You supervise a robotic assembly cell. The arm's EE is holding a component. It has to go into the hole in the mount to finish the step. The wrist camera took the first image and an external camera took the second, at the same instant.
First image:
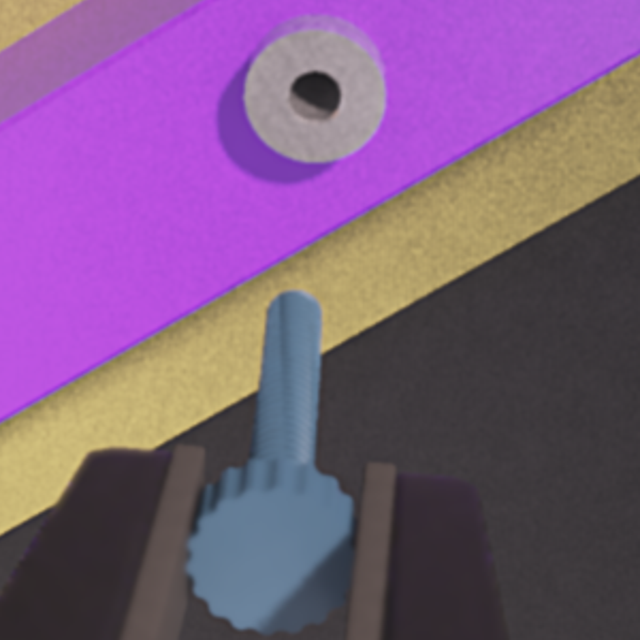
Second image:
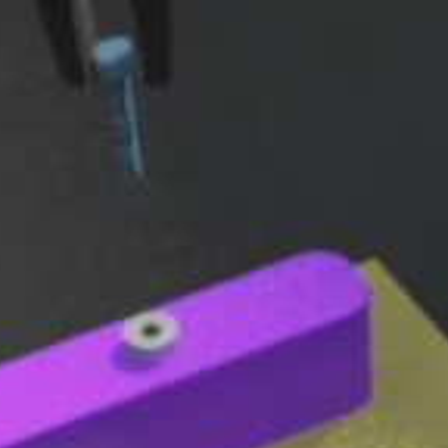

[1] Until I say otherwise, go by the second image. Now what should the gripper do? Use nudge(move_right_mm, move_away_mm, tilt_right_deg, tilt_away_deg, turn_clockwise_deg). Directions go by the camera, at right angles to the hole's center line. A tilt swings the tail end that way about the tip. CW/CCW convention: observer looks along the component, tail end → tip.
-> nudge(0.0, -0.1, 0, 0, 0)
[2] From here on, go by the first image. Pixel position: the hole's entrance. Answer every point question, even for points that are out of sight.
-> (315, 97)
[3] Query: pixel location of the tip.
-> (294, 313)
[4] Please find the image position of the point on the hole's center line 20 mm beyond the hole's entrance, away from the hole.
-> (307, 182)
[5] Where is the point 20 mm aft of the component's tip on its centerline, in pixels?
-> (281, 457)
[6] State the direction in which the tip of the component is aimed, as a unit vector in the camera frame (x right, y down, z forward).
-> [-0.02, -0.39, 0.92]
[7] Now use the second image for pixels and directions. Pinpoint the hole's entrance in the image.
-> (150, 329)
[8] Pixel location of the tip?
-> (131, 174)
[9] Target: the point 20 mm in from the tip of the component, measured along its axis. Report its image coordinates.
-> (121, 97)
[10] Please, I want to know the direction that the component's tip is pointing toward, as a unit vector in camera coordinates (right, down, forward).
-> [0.09, 0.72, 0.69]
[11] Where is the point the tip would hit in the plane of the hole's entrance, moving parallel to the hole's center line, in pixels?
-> (150, 329)
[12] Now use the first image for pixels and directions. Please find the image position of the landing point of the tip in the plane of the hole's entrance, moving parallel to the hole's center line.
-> (314, 95)
